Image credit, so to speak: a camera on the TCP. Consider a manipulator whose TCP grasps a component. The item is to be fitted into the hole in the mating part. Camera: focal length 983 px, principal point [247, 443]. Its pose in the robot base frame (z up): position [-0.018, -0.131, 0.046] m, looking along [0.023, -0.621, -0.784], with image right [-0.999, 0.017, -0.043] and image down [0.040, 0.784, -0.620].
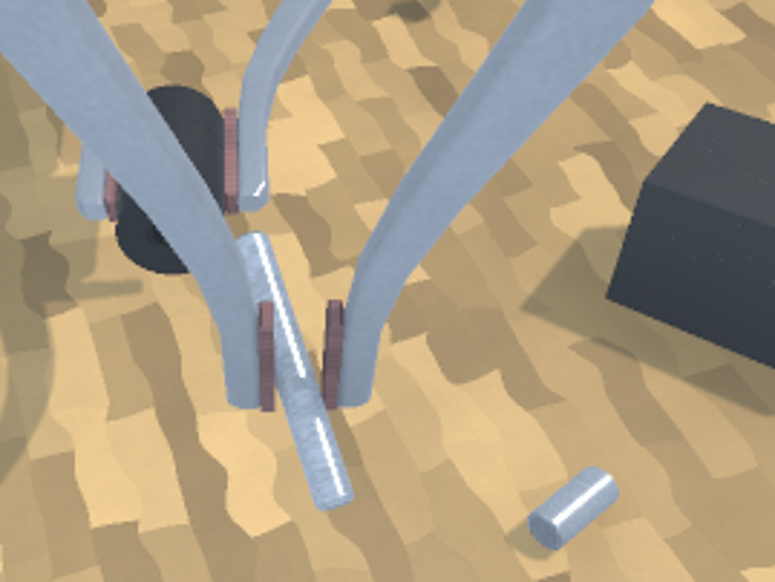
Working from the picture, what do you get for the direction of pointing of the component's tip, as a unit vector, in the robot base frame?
[0.26, -0.87, 0.42]

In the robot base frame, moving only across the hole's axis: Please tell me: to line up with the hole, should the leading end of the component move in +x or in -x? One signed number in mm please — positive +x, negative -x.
10.7
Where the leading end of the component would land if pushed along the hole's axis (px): [248, 229]
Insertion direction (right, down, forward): [-0.02, -0.80, 0.60]

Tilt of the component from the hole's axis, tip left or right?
Left

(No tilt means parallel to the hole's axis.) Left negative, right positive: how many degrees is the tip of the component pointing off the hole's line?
-17°
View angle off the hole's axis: 41 deg

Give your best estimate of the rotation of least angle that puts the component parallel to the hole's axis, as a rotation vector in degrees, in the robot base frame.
[24, 0, -15]
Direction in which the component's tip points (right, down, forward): [-0.29, -0.93, 0.21]
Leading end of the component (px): [249, 238]
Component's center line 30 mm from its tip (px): [317, 446]

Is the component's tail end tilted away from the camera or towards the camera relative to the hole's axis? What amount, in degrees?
Away, 23 deg

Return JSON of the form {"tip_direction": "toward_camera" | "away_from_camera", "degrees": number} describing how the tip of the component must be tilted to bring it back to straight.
{"tip_direction": "away_from_camera", "degrees": 23}

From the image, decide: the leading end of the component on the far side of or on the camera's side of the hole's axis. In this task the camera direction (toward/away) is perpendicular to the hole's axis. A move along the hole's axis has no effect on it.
Camera's side

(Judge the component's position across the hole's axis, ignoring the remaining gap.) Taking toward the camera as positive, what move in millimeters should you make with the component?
-1.2 mm
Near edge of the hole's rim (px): [169, 219]
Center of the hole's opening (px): [170, 234]

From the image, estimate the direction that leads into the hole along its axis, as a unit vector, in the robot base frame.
[0.00, -1.00, 0.03]
